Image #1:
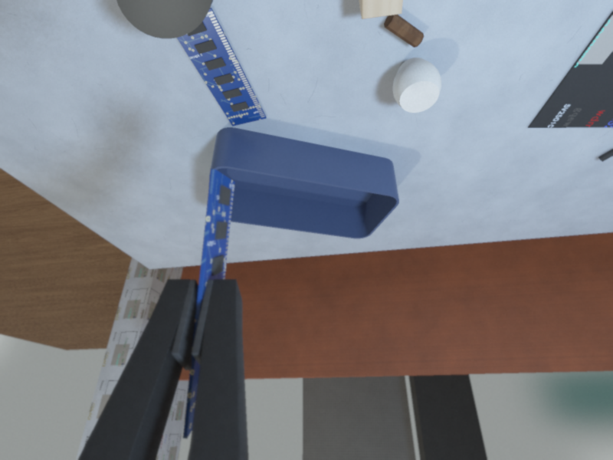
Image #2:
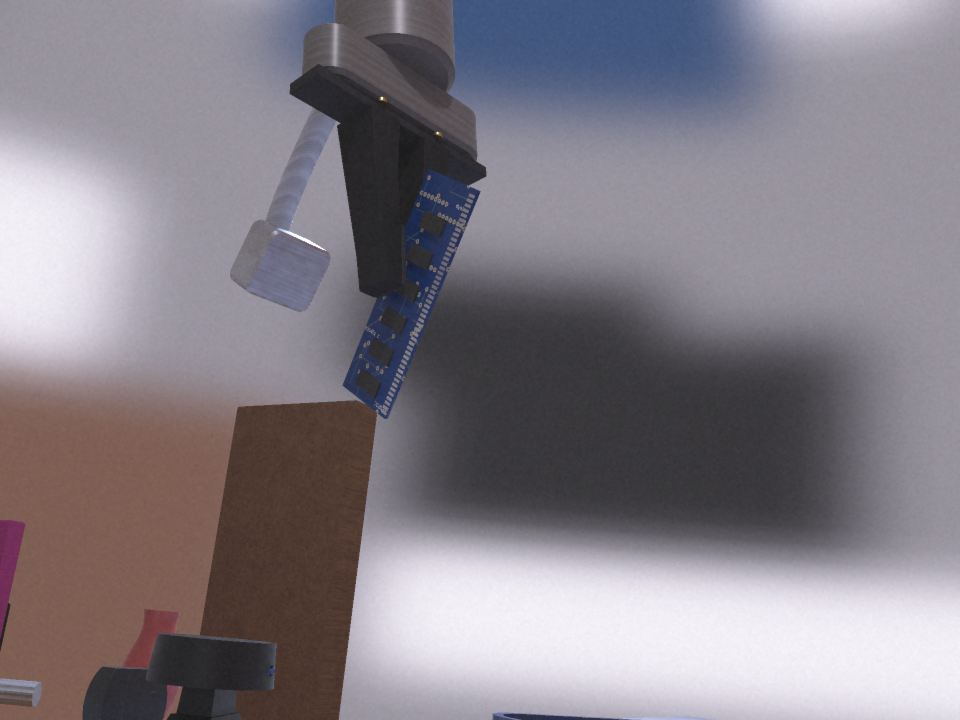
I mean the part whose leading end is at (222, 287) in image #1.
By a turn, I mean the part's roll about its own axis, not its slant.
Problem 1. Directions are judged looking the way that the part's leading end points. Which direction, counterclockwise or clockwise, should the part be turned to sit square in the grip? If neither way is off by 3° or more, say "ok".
counterclockwise

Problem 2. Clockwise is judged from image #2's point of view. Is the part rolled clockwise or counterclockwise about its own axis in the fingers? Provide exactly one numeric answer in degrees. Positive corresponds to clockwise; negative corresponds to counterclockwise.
-6.0

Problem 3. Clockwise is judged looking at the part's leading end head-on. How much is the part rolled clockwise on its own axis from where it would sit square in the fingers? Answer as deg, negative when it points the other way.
-6.0

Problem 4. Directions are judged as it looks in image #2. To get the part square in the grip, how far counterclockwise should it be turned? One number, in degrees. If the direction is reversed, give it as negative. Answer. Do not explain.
-6.0
